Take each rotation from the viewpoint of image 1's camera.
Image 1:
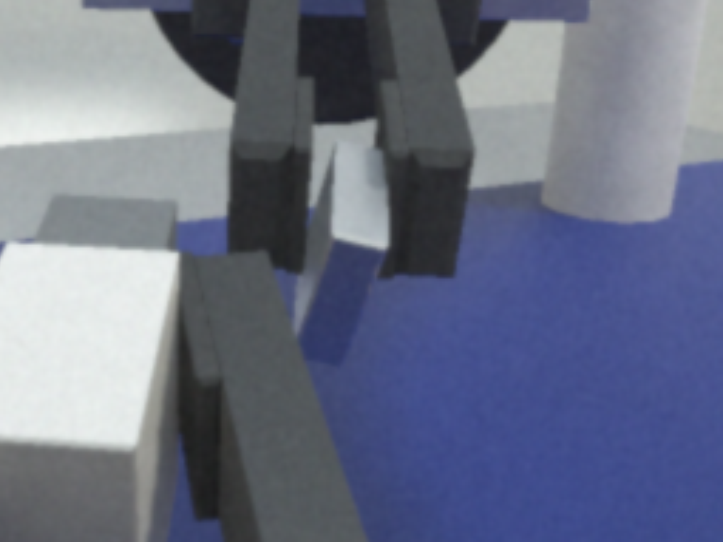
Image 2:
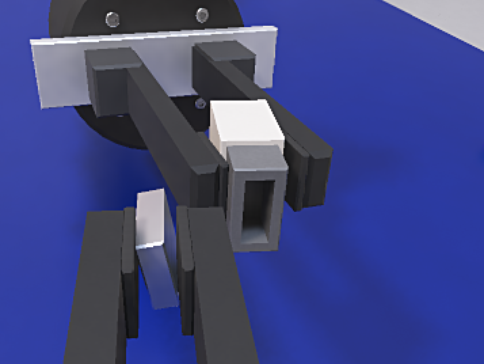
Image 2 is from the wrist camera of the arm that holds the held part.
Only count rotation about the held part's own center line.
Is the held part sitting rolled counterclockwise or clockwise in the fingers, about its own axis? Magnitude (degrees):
clockwise, 11°
